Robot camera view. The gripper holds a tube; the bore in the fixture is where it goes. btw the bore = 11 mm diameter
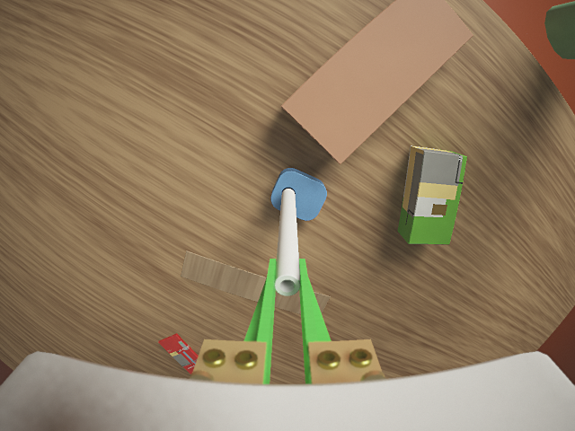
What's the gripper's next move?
It's lined up and straight, so slide it straight in.
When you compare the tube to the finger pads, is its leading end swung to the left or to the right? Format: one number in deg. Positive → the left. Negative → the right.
0
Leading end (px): (288, 194)
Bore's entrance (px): (288, 193)
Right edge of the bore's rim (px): (295, 193)
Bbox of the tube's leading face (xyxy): [281, 188, 294, 201]
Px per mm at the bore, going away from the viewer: 1.2
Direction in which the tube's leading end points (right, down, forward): [0.01, -0.34, 0.94]
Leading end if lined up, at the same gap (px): (288, 194)
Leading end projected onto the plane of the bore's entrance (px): (288, 193)
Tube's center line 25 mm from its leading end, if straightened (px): (288, 204)
